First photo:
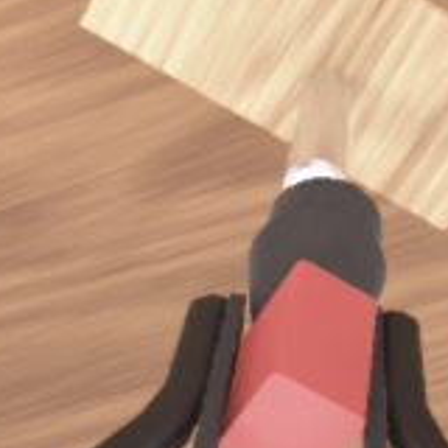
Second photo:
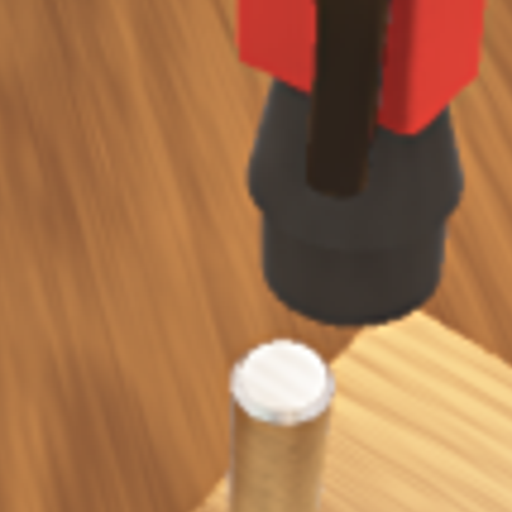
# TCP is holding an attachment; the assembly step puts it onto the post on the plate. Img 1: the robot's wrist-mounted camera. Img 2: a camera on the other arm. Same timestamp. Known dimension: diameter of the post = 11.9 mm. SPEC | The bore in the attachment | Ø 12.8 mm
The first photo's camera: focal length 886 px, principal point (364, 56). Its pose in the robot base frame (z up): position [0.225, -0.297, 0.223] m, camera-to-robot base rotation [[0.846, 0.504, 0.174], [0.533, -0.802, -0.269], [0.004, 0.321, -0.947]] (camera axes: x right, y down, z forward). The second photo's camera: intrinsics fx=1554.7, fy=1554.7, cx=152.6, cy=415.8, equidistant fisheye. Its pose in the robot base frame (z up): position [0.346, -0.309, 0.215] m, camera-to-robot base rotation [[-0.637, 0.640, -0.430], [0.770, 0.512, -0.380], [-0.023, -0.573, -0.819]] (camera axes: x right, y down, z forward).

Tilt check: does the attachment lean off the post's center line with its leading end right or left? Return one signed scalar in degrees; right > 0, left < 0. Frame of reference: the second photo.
3.2
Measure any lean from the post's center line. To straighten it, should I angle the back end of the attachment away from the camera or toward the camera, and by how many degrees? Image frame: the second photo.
Toward the camera, 4.5 degrees
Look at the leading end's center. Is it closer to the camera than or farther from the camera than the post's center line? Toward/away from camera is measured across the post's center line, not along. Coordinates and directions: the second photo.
closer
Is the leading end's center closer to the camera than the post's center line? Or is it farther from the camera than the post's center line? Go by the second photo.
closer
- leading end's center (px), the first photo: (325, 225)
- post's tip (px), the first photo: (314, 190)
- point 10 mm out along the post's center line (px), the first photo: (312, 216)
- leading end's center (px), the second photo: (352, 263)
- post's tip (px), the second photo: (283, 375)
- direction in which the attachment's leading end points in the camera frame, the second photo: [0.07, 0.64, 0.77]
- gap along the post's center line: 23.8 mm
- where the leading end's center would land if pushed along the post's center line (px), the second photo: (335, 401)
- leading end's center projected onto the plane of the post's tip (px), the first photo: (330, 161)
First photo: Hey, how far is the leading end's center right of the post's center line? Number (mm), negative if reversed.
2.4
